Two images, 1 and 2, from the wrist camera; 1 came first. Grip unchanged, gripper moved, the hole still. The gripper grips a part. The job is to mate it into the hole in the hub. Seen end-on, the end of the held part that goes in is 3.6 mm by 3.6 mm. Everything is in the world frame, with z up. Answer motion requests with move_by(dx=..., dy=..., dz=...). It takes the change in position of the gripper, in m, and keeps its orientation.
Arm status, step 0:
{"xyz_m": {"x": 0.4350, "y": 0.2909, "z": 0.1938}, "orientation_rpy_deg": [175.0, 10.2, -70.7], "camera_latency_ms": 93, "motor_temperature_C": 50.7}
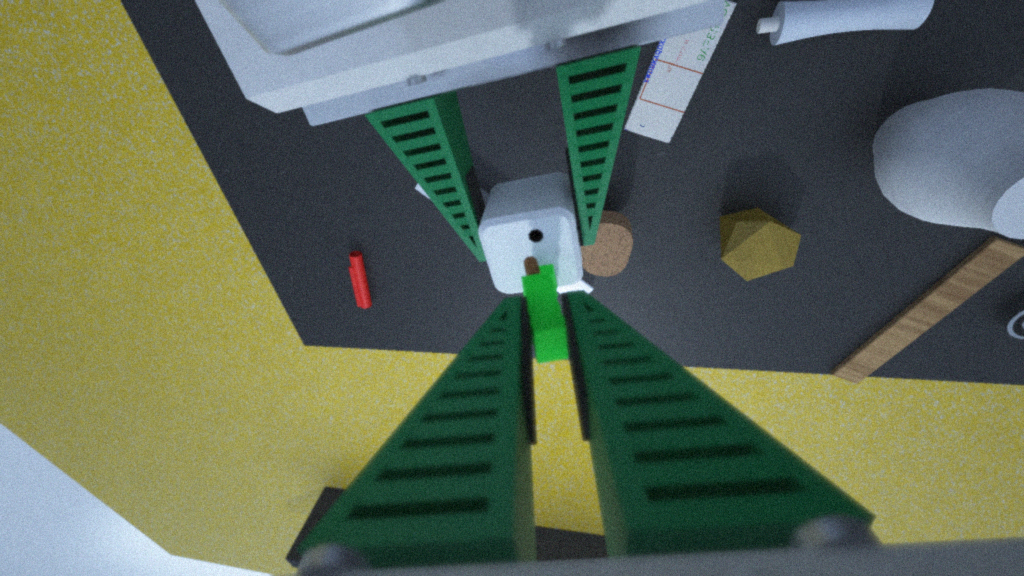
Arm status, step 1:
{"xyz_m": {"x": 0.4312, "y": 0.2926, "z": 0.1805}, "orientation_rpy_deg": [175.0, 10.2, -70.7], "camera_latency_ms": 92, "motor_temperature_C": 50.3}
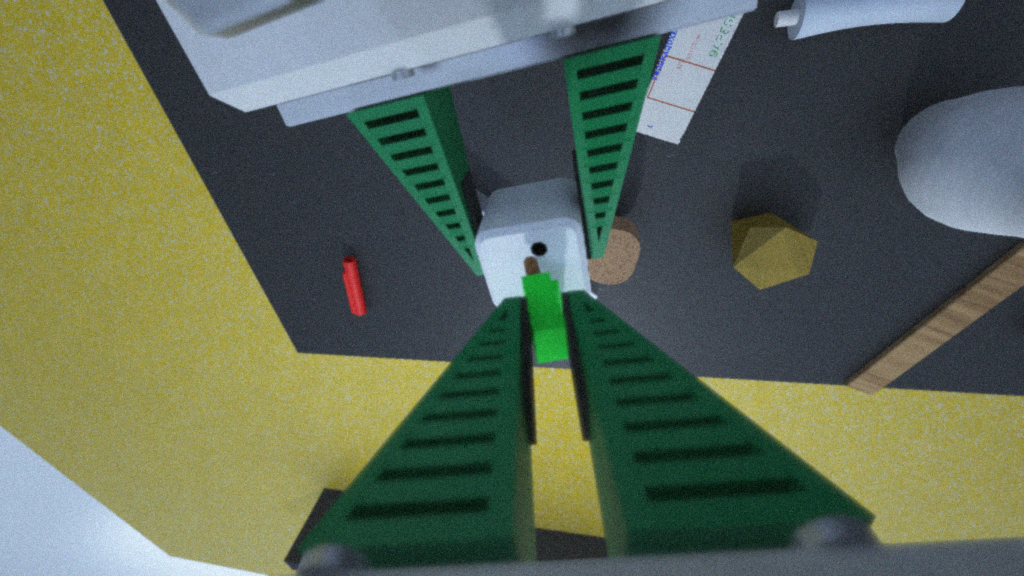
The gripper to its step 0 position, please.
move_by(dx=0.0038, dy=-0.0017, dz=0.0133)
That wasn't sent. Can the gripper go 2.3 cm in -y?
move_by(dx=0.0000, dy=-0.0230, dz=0.0000)
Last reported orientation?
[175.0, 10.2, -70.7]
